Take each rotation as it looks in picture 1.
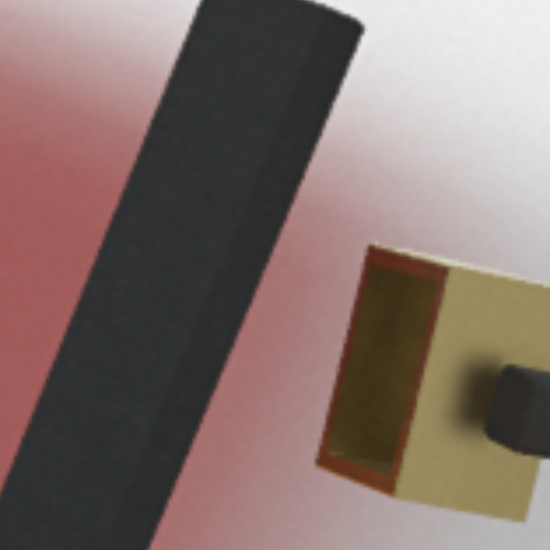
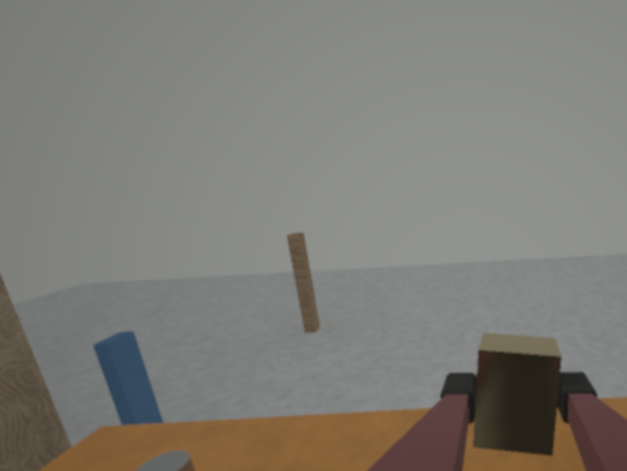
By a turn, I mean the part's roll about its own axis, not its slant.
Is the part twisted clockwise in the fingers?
no
